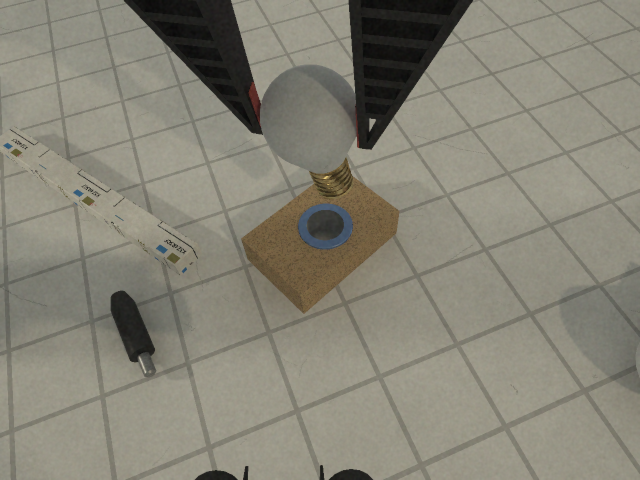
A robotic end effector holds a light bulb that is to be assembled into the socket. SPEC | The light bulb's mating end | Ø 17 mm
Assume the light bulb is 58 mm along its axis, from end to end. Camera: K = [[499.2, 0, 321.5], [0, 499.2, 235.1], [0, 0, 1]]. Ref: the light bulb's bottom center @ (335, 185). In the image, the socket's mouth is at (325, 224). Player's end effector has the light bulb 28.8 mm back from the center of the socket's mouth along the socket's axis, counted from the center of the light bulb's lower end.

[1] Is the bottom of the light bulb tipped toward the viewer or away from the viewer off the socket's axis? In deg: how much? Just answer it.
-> Toward, 4 degrees

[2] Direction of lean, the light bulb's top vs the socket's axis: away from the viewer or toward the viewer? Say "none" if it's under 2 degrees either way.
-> Away

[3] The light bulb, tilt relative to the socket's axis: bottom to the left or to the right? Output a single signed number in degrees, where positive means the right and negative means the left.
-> 13
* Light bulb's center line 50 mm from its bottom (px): (301, 93)
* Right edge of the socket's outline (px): (344, 223)
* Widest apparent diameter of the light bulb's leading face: 35 px
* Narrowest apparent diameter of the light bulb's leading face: 25 px
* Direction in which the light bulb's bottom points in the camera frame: [0.27, 0.58, 0.77]
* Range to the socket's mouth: 24.1 cm
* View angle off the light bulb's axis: 45 degrees
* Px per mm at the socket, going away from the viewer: 1.7
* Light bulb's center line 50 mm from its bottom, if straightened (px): (332, 94)
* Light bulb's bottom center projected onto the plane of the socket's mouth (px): (336, 224)
